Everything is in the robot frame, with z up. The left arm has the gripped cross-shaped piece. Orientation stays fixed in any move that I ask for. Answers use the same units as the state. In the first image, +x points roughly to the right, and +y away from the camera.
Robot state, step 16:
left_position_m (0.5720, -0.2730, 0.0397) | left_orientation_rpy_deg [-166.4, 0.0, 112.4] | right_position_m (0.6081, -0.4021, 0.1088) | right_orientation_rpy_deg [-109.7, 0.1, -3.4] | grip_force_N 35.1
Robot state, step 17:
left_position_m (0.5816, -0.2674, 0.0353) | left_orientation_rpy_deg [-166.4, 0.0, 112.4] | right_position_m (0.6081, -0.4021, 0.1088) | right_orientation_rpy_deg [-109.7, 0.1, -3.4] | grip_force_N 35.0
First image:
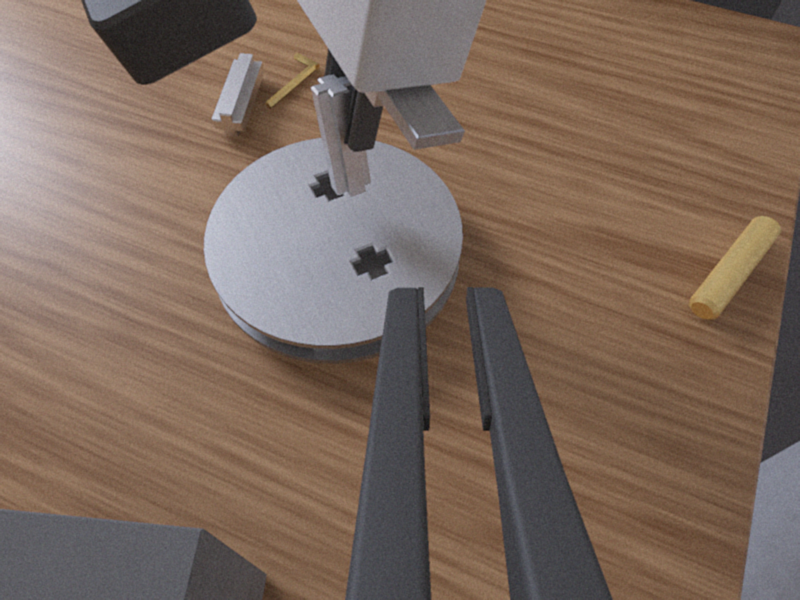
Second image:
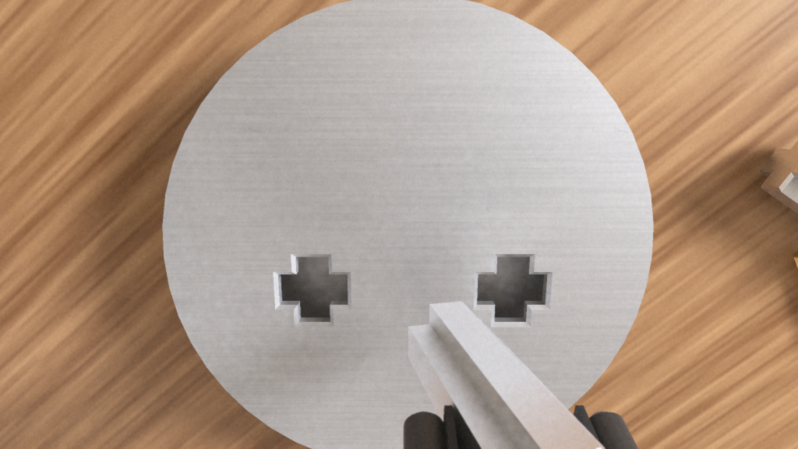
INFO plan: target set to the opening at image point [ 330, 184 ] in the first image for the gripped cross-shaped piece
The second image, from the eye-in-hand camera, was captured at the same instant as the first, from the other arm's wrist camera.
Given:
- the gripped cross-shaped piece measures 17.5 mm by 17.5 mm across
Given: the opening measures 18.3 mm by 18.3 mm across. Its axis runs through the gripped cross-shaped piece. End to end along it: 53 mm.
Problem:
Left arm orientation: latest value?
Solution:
[-166.4, 0.0, 112.4]
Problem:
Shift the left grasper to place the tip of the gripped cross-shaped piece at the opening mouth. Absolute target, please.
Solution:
(0.5696, -0.2510, 0.0184)
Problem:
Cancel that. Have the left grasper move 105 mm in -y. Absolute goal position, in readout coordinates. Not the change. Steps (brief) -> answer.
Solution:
Now at (0.5816, -0.2674, 0.0353)
Move by (0.0000, -0.1050, 0.0000)
x: 0.5816 + 0.0000 = 0.5816
y: -0.2674 - 0.1050 = -0.3724
z: 0.0353 + 0.0000 = 0.0353
Final answer: (0.5816, -0.3724, 0.0353)
